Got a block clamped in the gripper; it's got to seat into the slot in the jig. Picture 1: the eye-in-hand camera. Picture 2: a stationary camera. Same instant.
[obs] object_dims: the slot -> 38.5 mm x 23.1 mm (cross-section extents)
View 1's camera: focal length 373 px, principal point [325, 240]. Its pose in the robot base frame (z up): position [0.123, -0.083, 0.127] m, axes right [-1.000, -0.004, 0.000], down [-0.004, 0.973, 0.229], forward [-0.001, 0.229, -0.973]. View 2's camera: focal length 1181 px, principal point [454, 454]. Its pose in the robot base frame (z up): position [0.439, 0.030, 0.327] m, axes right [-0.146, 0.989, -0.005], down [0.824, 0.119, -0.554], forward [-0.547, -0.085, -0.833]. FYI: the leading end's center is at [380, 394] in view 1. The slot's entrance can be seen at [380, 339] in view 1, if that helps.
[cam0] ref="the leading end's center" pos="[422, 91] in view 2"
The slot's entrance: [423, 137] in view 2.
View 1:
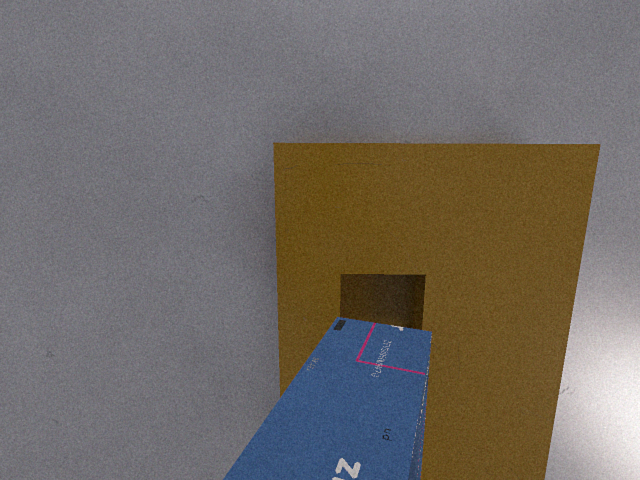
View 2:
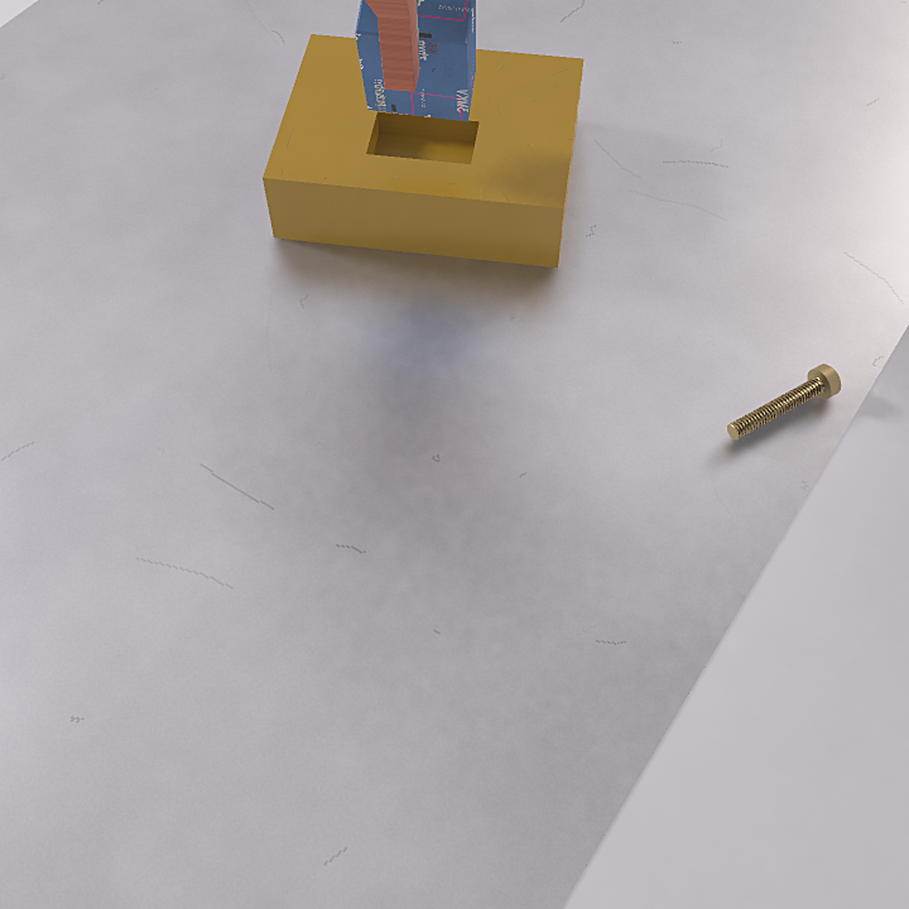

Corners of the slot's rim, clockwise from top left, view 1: [340, 274], [425, 274], [417, 399], [338, 398]
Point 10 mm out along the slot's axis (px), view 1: [386, 358]
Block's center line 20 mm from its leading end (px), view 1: [357, 466]
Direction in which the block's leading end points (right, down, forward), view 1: [0.33, -0.25, 0.91]
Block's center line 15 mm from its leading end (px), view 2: [420, 67]
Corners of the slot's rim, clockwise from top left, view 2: [377, 111], [479, 121], [470, 164], [365, 154]
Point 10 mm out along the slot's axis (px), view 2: [422, 116]
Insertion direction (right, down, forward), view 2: [0.01, 0.55, 0.83]
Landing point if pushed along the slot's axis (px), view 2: [423, 144]
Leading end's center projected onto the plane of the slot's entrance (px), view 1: [368, 341]

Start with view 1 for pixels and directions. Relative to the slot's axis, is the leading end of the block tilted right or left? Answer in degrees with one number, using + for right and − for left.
19

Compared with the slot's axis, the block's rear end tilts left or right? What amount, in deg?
Left, 19 deg

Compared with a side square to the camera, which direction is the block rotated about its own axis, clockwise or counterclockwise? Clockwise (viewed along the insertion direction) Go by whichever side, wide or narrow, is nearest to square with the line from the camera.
Counterclockwise
